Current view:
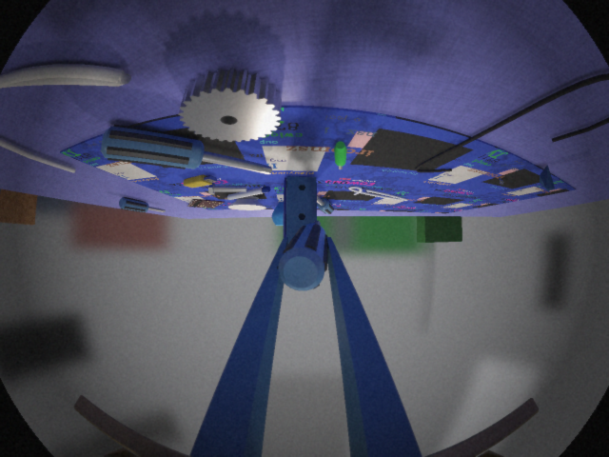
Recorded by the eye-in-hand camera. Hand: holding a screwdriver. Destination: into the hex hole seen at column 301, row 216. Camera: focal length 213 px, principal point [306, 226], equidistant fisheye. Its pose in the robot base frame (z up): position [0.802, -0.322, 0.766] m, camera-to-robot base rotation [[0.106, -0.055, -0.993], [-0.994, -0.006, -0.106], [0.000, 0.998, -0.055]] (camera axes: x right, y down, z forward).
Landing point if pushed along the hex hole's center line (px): [316, 223]
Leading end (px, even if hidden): [317, 223]
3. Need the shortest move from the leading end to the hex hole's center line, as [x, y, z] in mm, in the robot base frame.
[0.4, 15.5, -7.5]
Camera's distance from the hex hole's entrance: 22.7 cm
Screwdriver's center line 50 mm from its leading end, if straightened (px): [327, 219]
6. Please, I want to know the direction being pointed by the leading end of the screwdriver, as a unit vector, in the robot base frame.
[-0.95, -0.20, -0.23]
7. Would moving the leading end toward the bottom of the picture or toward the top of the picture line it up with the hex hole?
Up
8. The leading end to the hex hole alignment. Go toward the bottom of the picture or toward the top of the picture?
Up
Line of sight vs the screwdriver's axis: 10 degrees
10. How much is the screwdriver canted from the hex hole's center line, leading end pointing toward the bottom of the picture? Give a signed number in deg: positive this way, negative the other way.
-13
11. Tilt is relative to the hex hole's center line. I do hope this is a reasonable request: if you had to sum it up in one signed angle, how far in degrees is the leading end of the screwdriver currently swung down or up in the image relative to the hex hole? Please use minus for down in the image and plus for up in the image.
+13°
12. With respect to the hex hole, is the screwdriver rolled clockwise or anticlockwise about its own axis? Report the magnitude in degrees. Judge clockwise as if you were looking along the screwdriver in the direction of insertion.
Can't tell exactly from this view: somewhere between 25 degrees clockwise and 9 degrees anticlockwise. I'd look again from closer, or from another side.
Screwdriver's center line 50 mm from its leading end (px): [313, 232]
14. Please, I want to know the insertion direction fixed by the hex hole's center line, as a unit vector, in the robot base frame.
[-1.00, 0.02, 0.00]
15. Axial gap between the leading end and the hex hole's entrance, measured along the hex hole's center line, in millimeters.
Unclear when looking along the axis: probably 0 to 16 mm. A look from the side would help.
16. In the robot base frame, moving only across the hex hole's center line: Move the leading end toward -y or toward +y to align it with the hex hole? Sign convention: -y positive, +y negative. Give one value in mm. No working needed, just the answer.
-15.5
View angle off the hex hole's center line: 8 degrees
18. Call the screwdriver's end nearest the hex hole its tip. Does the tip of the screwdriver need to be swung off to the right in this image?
No.
